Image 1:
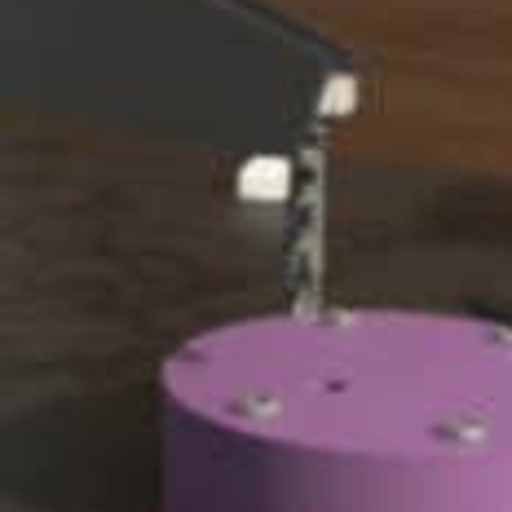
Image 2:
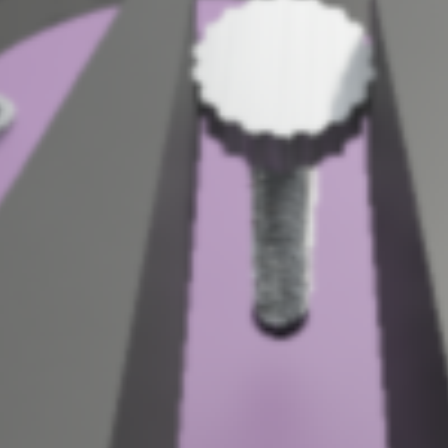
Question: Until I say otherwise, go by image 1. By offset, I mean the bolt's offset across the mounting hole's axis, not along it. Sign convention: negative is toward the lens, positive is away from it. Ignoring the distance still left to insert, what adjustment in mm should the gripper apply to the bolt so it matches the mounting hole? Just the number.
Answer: -0.9
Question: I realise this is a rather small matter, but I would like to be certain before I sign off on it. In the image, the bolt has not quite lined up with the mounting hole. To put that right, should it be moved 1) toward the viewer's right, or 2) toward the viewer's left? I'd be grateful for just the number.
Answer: 1
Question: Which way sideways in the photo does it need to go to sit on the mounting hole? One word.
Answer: right
